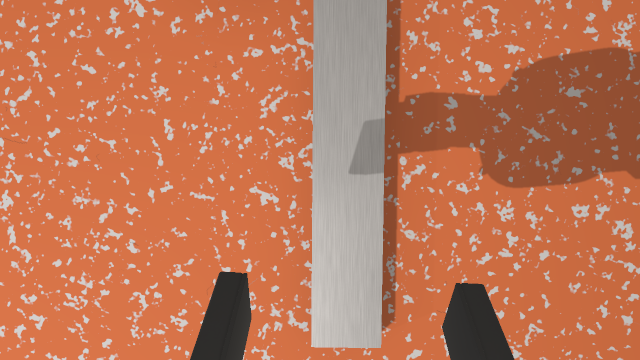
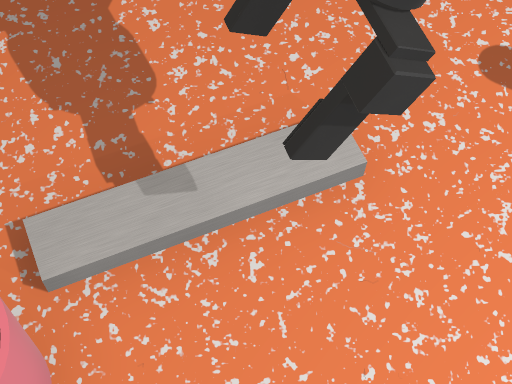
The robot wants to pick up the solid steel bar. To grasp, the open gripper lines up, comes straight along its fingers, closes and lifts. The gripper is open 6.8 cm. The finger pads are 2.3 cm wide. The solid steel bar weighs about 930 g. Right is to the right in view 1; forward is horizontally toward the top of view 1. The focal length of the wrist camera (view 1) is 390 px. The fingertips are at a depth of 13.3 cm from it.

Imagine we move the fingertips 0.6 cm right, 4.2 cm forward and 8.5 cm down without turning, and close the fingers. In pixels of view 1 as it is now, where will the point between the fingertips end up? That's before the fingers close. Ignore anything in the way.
(350, 171)

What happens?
It's held firmly, and lifts cleanly.
